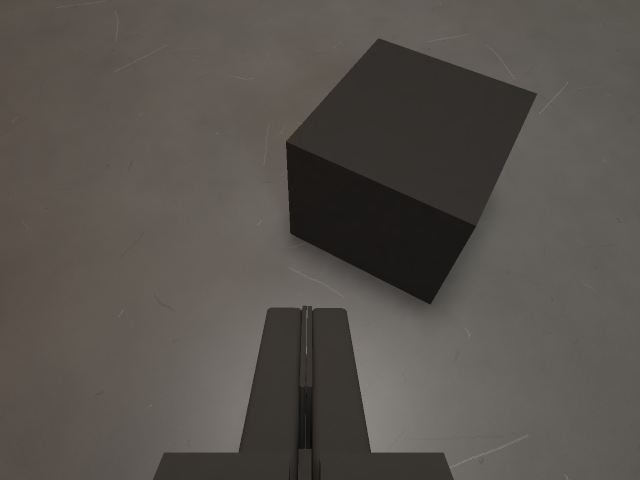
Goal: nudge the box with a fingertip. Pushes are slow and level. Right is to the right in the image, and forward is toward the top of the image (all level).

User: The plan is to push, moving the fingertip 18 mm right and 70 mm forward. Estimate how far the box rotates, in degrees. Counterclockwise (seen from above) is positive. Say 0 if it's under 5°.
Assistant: -14

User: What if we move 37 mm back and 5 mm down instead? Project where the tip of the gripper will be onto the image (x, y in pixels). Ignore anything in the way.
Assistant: (304, 456)

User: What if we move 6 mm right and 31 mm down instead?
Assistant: (321, 360)

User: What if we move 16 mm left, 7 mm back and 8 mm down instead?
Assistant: (258, 357)

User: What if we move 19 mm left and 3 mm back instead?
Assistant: (246, 340)

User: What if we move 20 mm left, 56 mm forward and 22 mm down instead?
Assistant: (264, 227)
